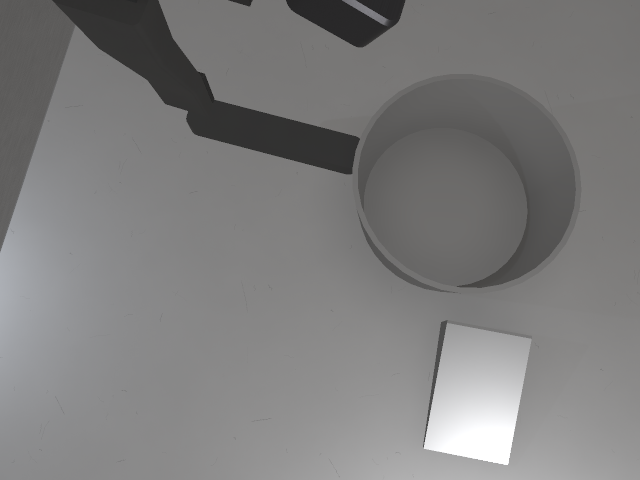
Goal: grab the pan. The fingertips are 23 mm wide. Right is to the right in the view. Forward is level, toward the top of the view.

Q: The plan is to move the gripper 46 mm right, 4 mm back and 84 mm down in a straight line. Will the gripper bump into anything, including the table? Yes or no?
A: No
